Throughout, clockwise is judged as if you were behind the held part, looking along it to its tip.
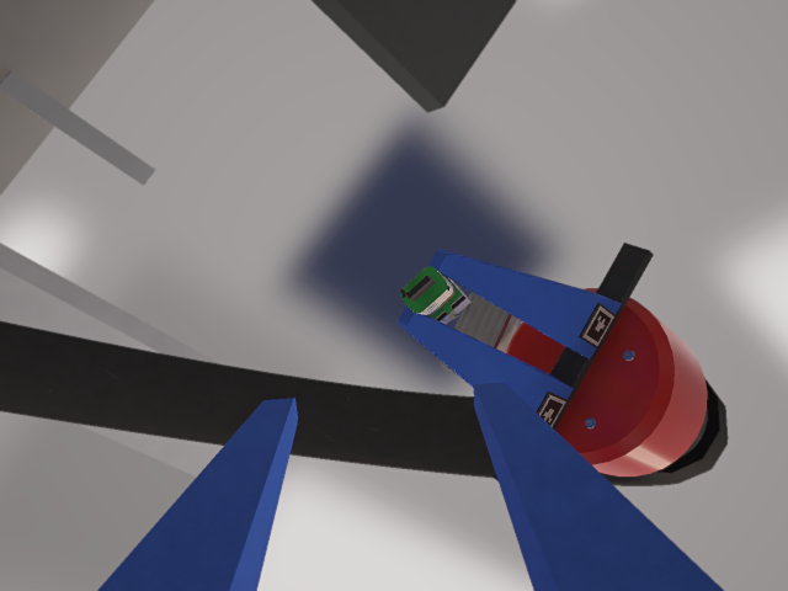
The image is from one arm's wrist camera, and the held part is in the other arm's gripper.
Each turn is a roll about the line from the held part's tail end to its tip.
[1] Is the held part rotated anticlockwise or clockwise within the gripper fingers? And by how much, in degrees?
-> 19.7° anticlockwise
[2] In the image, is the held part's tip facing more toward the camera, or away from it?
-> toward
